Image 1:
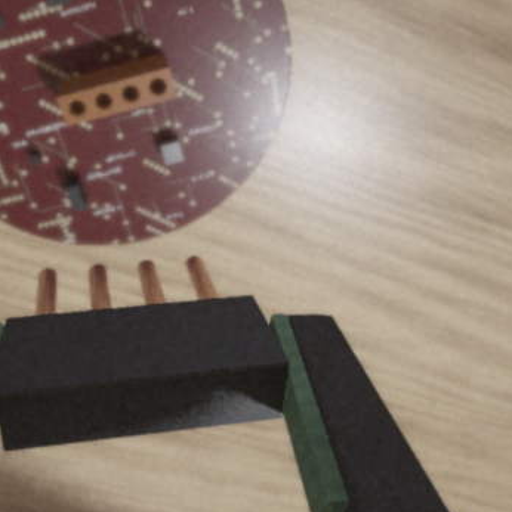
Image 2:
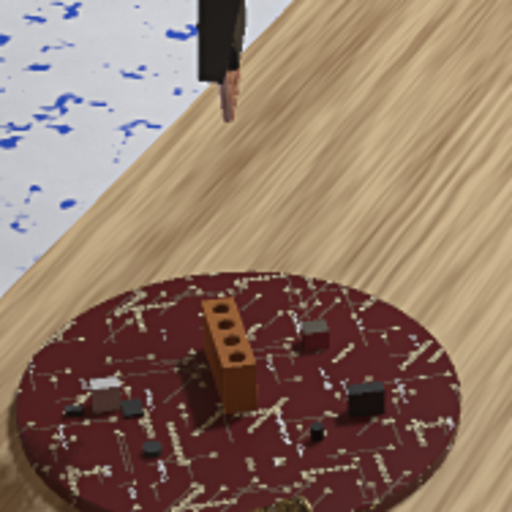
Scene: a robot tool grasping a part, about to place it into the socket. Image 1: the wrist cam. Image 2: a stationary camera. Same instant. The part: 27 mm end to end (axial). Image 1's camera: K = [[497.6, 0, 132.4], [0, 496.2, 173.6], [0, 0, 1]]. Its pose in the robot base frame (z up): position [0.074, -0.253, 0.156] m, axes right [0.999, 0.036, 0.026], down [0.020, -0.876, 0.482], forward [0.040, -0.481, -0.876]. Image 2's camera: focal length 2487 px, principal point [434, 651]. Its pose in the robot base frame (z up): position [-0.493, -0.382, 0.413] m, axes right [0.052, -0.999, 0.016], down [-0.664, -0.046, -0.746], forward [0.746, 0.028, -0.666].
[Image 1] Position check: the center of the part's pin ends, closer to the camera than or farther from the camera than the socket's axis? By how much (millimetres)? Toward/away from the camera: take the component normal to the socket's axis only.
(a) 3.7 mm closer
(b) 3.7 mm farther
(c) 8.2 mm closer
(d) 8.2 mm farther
b

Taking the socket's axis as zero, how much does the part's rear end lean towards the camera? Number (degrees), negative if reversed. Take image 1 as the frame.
+5

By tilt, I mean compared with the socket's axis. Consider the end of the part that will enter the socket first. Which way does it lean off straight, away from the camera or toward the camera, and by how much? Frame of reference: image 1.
Away from the camera, 5°

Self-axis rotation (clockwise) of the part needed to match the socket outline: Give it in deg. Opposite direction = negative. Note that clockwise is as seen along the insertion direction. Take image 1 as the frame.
-14

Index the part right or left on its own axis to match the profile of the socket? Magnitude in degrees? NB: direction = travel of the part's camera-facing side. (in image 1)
14 degrees left

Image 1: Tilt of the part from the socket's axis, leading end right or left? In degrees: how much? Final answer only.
5 degrees left

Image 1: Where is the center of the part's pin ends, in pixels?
[122, 269]

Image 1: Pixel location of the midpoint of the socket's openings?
[116, 97]

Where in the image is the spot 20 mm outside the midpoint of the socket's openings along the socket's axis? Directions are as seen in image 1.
[116, 125]

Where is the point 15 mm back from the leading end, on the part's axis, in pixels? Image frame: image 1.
[133, 332]

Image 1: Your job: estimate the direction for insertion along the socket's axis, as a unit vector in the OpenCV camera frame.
[-0.03, -0.48, 0.88]

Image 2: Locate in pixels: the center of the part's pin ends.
[232, 100]

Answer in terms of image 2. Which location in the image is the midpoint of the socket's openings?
[228, 331]

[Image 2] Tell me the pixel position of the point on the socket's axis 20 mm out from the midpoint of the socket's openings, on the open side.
[225, 270]

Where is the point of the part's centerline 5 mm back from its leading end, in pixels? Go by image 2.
[229, 81]

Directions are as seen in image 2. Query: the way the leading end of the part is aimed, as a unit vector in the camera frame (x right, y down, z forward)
[0.07, 0.80, 0.59]

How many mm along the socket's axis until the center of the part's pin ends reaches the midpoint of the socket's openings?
71.1 mm

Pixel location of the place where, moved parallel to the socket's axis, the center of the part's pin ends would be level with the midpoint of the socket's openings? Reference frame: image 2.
[241, 330]

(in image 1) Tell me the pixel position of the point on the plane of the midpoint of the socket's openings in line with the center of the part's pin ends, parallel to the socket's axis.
[120, 109]

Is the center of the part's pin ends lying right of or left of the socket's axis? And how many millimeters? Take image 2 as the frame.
3.8 mm right

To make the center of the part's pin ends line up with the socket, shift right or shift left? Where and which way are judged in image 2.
left

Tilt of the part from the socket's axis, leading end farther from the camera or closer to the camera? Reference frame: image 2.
closer

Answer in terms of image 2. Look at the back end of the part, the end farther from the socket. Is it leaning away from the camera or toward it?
Away
